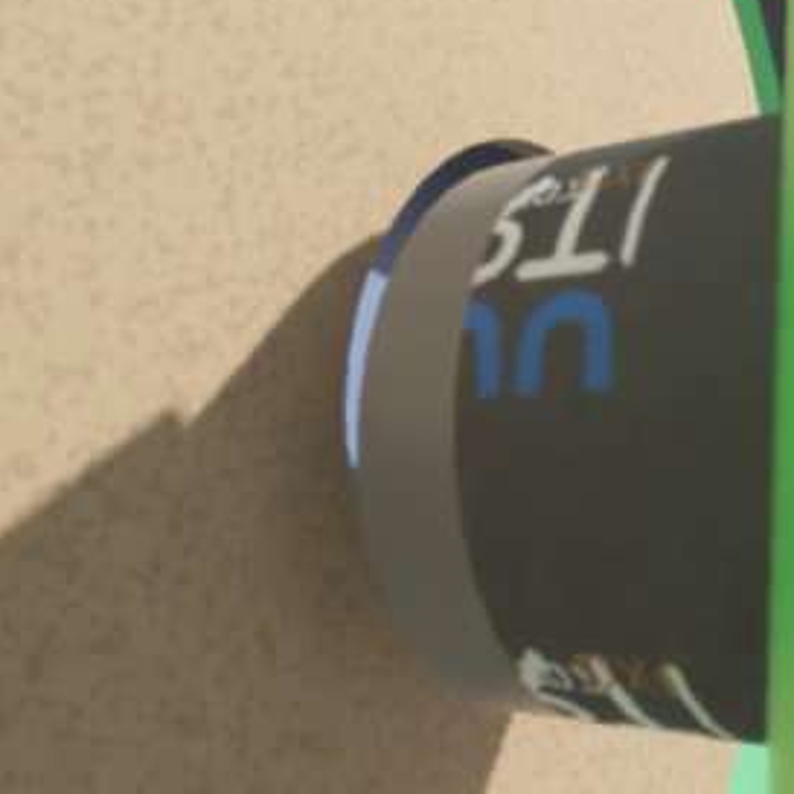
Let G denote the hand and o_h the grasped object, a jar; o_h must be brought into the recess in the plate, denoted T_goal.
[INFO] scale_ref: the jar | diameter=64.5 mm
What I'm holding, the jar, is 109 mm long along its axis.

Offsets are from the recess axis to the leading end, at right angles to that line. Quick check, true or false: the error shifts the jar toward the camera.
True
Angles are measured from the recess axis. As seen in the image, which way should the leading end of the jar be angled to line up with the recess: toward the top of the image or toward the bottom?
top
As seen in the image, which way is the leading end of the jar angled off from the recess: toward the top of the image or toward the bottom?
bottom
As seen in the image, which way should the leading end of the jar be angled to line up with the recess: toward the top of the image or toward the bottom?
top
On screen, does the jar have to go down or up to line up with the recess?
Up
